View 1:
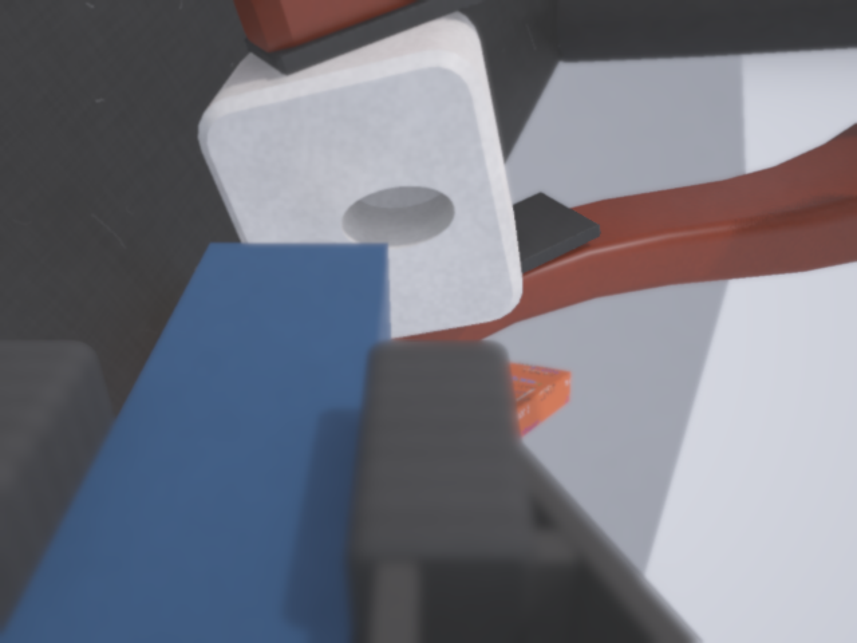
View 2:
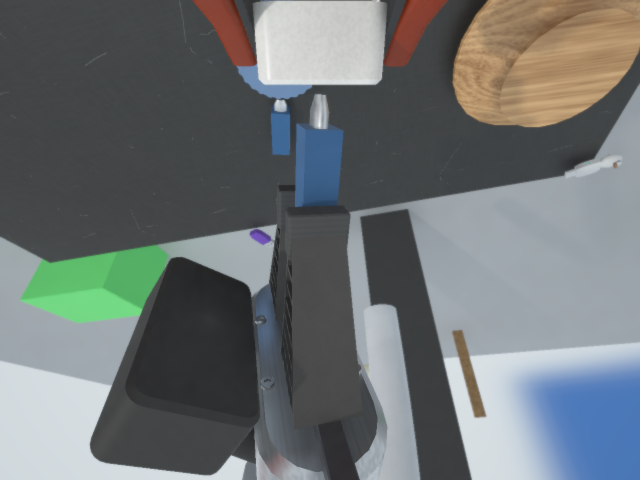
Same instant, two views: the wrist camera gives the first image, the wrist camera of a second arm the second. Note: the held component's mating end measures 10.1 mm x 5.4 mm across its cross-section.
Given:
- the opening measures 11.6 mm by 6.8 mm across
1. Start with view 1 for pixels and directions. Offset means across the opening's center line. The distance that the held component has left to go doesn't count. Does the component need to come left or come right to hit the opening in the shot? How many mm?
Right, 7.0 mm
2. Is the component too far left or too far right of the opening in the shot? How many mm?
Left, 7.0 mm
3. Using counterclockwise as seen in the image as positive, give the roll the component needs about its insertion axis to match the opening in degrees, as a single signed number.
13
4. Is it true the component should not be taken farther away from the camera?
Yes
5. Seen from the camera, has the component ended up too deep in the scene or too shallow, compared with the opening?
Too deep
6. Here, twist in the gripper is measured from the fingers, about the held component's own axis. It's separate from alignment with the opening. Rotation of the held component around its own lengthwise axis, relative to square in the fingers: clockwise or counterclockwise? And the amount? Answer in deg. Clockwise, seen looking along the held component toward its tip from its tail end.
0°
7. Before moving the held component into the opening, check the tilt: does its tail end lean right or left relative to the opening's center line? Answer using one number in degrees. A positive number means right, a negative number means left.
1
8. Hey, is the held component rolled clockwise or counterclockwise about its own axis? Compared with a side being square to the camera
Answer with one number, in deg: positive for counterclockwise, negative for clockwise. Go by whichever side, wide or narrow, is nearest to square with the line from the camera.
17
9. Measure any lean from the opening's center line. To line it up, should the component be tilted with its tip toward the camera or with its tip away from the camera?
Tilt it 4° with its tip toward the camera.
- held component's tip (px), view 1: (317, 252)
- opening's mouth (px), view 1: (397, 218)
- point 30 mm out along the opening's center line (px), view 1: (370, 432)
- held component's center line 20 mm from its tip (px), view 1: (285, 374)
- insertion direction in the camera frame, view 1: [0.03, -0.59, 0.81]
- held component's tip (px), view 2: (320, 94)
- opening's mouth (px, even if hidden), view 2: (319, 82)
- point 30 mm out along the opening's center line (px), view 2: (320, 190)
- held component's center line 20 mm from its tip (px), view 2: (317, 163)
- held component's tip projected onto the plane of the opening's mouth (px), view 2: (320, 81)
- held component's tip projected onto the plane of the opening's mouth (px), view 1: (322, 234)
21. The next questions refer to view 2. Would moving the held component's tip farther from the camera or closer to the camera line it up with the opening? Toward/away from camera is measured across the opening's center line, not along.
closer
